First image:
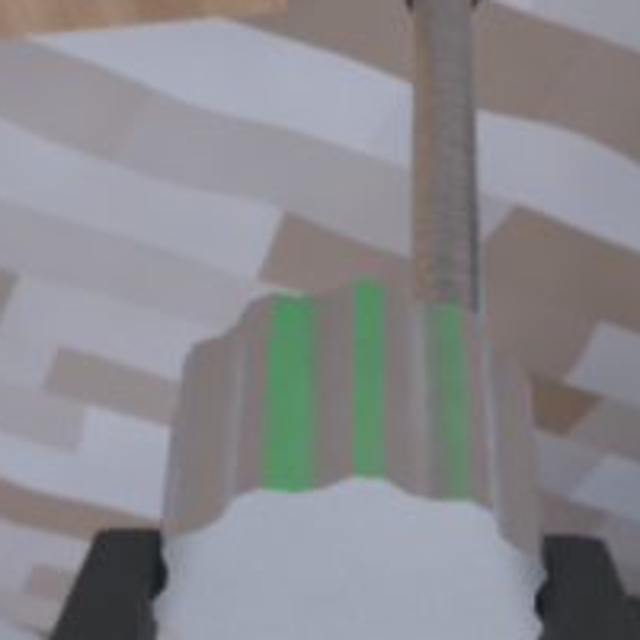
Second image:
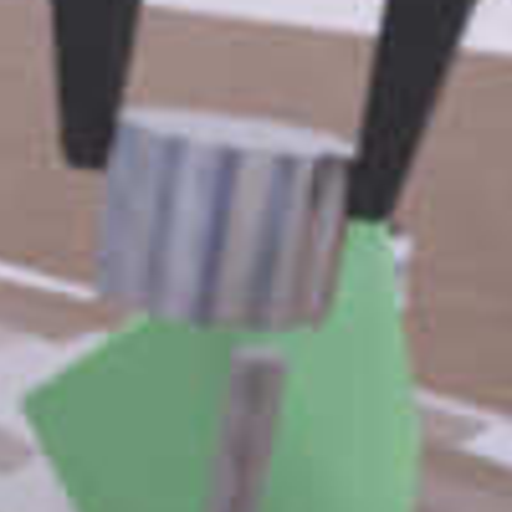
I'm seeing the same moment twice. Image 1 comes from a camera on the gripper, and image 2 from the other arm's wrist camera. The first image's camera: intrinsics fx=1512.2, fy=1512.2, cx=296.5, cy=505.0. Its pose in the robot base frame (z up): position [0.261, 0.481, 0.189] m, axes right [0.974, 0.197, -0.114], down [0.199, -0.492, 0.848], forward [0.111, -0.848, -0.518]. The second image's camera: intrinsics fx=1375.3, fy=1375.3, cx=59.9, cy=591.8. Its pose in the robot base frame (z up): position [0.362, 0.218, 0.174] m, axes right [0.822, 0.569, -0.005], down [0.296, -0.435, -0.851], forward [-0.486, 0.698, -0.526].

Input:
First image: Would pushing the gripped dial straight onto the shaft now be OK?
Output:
Not yet. Shift the gripped dial 0.009 m to the right and 0.004 m further from the camera. Then slide it straight on.
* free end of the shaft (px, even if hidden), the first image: [448, 408]
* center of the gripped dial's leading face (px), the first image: [351, 414]
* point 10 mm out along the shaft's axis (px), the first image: [450, 489]
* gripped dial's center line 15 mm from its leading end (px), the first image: [350, 547]
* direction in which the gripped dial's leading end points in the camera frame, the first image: [0.03, -0.77, 0.64]
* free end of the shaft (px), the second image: [261, 353]
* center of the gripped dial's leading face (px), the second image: [208, 297]
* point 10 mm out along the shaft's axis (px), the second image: [274, 276]
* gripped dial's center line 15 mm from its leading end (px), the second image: [229, 180]
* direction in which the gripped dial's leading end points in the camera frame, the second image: [-0.12, 0.89, 0.44]
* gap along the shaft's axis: 0.005 m
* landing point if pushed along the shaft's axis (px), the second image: [202, 334]
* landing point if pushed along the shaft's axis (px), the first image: [353, 375]
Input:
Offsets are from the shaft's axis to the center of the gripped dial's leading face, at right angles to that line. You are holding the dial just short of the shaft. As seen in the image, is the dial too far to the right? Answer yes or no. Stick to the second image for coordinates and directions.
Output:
No
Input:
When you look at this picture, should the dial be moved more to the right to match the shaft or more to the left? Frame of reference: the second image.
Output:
right
